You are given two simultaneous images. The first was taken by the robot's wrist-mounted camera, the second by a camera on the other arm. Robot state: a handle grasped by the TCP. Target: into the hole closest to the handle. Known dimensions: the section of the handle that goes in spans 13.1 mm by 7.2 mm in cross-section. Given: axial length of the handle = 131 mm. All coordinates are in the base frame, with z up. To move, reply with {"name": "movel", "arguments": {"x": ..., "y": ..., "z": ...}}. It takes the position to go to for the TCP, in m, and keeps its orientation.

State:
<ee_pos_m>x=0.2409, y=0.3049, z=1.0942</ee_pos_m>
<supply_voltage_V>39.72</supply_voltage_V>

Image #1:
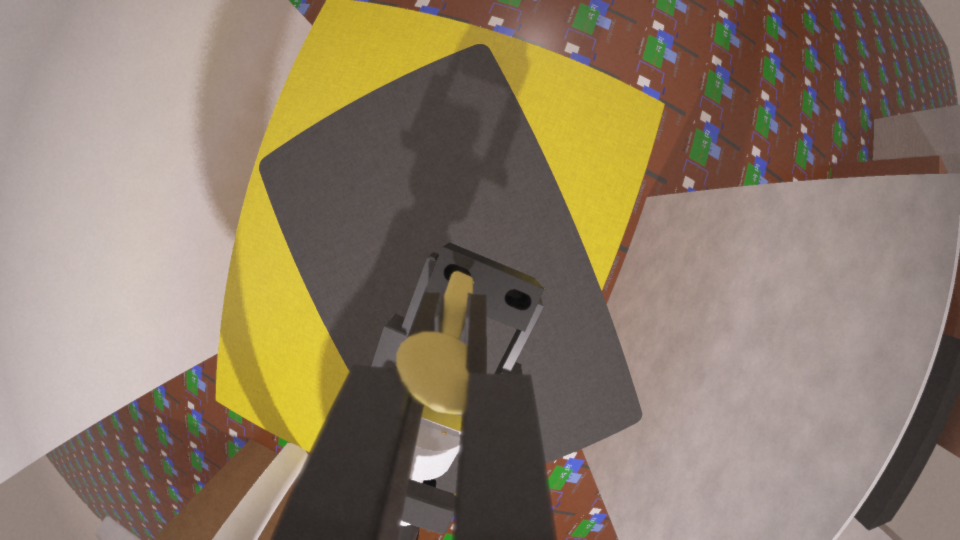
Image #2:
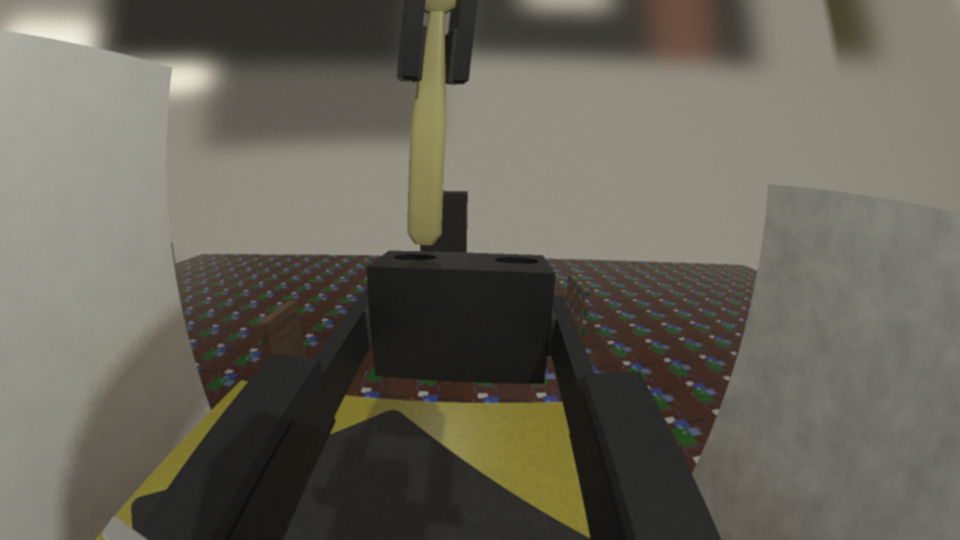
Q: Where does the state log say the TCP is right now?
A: x=0.2409, y=0.3049, z=1.0942
